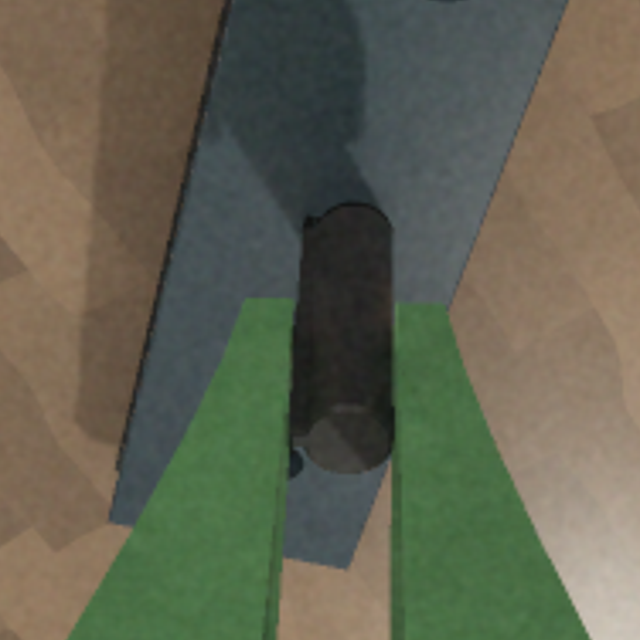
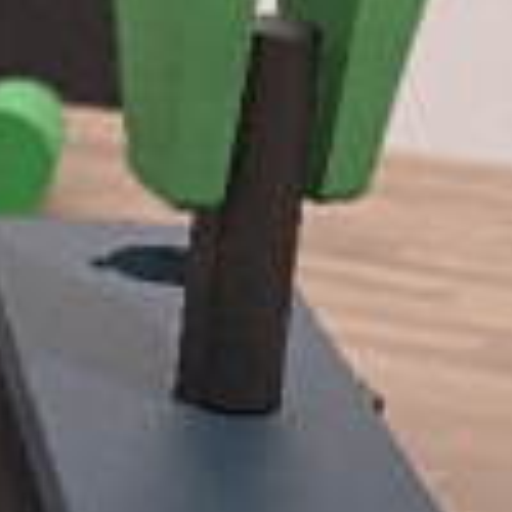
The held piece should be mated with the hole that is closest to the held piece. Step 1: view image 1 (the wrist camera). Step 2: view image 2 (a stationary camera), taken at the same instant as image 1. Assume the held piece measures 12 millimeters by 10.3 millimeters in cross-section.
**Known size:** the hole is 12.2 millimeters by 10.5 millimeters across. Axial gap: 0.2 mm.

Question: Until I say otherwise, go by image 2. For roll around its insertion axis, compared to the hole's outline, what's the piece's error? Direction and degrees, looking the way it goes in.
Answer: Counterclockwise 14°
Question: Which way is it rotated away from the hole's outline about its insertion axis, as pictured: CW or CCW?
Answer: CCW
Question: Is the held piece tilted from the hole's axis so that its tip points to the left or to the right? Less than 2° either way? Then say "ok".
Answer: ok
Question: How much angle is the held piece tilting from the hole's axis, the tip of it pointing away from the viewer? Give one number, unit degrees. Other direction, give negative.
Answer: 0
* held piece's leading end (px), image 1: (353, 236)
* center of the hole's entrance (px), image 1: (353, 235)
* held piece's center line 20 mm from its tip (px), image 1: (351, 323)
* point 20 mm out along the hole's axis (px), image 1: (352, 322)
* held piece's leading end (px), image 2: (234, 396)
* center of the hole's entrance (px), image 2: (234, 398)
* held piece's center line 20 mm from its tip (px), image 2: (253, 225)
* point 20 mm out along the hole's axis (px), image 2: (253, 226)
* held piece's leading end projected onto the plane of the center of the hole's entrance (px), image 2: (234, 398)
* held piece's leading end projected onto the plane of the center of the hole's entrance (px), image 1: (353, 235)
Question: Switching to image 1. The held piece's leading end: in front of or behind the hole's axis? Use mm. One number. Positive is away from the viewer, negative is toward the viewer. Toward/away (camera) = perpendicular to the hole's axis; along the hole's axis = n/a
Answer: 0.1
